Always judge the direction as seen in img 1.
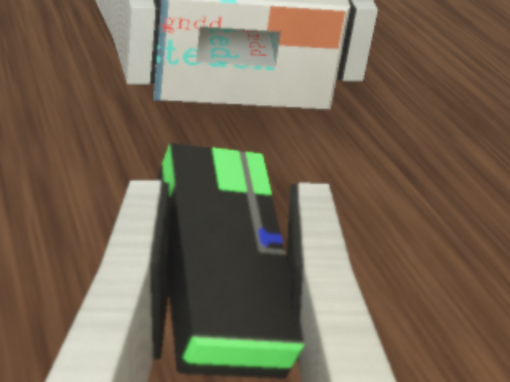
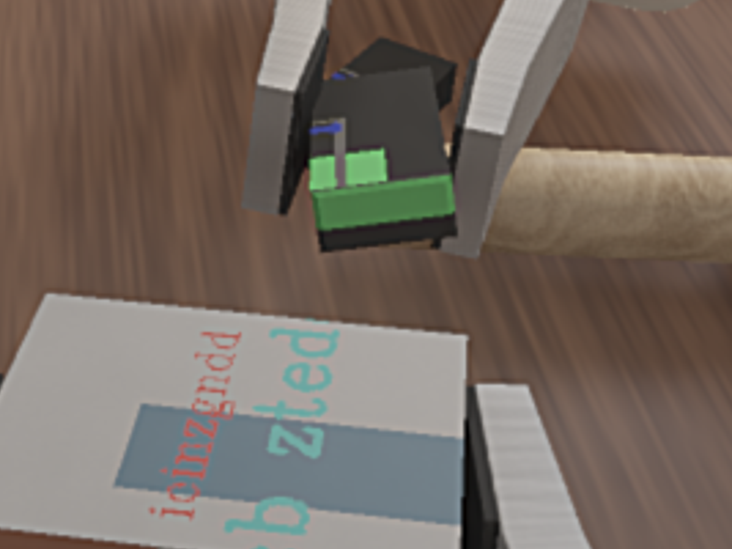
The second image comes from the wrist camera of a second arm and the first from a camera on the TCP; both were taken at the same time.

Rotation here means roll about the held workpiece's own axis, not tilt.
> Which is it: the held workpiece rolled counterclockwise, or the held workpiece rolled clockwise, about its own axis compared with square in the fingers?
clockwise
